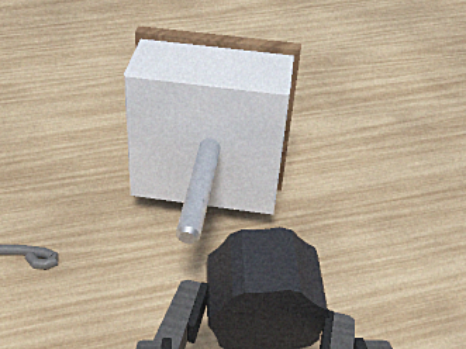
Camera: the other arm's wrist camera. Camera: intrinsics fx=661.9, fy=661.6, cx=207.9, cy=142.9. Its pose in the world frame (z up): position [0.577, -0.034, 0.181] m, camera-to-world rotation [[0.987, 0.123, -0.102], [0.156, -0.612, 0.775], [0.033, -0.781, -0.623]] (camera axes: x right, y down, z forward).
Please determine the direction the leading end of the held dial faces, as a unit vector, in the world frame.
[-0.18, 0.98, 0.05]

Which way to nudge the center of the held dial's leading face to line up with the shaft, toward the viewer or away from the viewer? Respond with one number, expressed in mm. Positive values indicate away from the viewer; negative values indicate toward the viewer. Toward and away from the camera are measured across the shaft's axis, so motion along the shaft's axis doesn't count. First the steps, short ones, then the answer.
Leading end at [262, 262], shaft at [187, 238]
Gap along the axis ≈ 8.5 mm
Pushed straight on, it lands at [264, 239]
Its miss has a component of 13.0 px toward the viewer
Scale that way ≈ 2.39 px/mm
Offset = 13.0 / 2.39 = 5.4 mm
Answer: 5.4

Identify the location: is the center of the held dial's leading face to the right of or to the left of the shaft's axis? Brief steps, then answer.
Leading end at [262, 262], shaft at [187, 238]
Gap along the axis ≈ 8.5 mm
Pushed straight on, it lands at [264, 239]
Its miss has a component of 76.7 px to the right
Scale that way ≈ 3.47 px/mm
Offset = 76.7 / 3.47 = 22.1 mm
Answer: Right

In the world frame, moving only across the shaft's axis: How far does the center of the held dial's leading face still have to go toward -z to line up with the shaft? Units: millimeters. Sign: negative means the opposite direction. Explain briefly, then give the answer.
Move to the right ≈ -22.1 mm, along [1.00, 0.00, -0.08]
Move away from the viewer ≈ 5.5 mm, along [-0.08, 0.00, -1.00]
z: -22.1 × -0.08 + 5.5 × -1.0 = -3.7 mm
Answer: 3.7

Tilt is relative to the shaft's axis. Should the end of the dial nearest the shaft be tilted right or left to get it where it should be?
right

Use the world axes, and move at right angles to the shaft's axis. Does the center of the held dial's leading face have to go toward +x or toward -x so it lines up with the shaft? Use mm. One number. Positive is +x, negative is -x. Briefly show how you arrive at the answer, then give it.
Move to the right ≈ -22.1 mm, along [1.00, 0.00, -0.08]
Move away from the viewer ≈ 5.5 mm, along [-0.08, 0.00, -1.00]
x: -22.1 × 1.0 + 5.5 × -0.08 = -22.5 mm
Answer: -22.5

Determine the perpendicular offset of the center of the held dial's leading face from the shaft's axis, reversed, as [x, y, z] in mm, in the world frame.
[-22.5, 0.0, -3.7]

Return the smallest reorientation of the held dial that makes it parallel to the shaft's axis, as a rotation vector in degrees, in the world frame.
[-3, 0, -10]

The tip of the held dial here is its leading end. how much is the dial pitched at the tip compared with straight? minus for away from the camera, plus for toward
+2°

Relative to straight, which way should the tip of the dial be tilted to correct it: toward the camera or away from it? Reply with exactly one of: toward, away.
away

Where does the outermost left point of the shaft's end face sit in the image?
[178, 236]

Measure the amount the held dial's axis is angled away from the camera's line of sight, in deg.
52°
